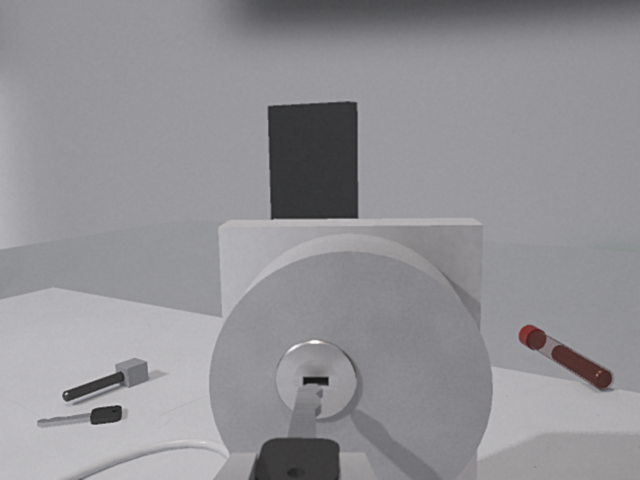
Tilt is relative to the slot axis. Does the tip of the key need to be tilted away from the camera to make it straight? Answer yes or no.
yes
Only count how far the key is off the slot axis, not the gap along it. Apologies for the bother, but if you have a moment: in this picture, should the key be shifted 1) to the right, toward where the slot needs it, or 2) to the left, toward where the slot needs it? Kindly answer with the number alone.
1
